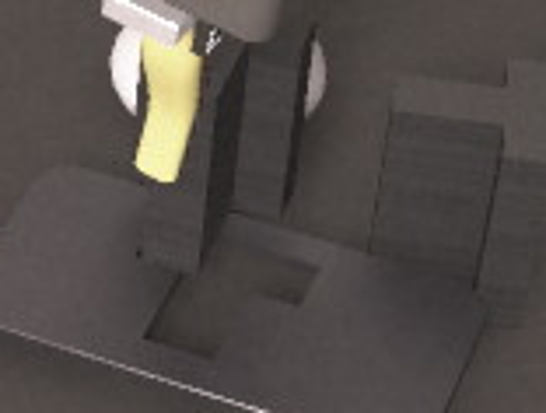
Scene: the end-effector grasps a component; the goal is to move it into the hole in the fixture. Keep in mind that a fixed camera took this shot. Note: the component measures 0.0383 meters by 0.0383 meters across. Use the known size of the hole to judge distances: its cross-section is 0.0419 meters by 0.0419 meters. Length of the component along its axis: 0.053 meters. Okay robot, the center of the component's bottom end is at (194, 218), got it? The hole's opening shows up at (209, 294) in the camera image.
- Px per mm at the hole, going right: 4.2
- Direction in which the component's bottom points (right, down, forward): [-0.04, 0.75, 0.66]
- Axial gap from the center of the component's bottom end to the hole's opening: 7.4 mm
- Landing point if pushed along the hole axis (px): (192, 241)
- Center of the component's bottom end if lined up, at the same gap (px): (211, 271)
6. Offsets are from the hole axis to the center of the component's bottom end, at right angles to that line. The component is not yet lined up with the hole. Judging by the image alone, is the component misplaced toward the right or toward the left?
Toward the left
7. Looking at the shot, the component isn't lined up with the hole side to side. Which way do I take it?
Right
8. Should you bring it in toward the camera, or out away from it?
In toward the camera
